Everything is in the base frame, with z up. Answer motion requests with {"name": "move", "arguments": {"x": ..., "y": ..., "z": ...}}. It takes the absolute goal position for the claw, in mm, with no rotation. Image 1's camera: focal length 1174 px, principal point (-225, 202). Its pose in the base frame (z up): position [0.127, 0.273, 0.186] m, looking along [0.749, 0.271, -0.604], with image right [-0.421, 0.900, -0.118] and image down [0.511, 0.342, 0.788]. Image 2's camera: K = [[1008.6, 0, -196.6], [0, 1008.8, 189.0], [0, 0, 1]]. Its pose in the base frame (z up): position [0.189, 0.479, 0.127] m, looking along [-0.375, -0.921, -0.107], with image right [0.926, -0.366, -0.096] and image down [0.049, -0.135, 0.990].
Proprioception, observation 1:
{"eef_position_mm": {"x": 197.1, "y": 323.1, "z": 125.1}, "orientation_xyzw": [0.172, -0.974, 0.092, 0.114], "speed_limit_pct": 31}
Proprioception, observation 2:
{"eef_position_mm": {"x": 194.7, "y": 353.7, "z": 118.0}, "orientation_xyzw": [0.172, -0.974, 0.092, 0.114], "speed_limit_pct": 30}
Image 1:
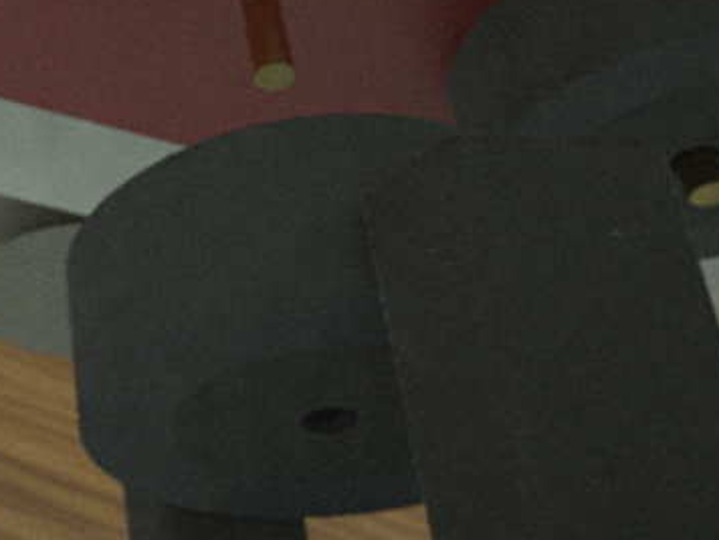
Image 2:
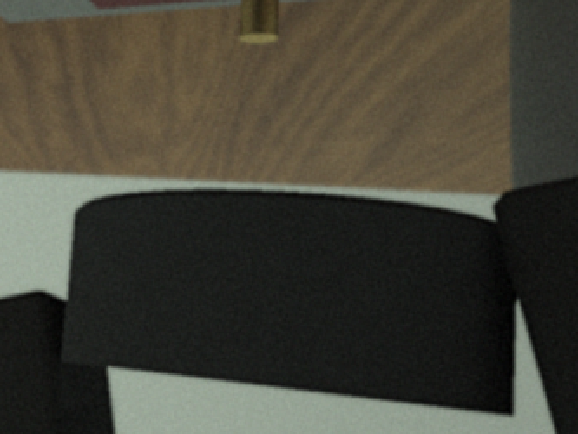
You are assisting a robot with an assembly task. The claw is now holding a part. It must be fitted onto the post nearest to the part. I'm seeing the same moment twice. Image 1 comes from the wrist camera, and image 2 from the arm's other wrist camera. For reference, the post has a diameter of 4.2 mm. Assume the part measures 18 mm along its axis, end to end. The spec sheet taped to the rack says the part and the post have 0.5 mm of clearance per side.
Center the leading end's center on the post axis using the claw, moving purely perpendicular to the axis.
{"name": "move", "arguments": {"x": 191.8, "y": 352.5, "z": 118.0}}
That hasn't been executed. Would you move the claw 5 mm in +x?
{"name": "move", "arguments": {"x": 199.7, "y": 353.7, "z": 118.0}}
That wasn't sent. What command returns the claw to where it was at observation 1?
{"name": "move", "arguments": {"x": 197.1, "y": 323.1, "z": 125.1}}
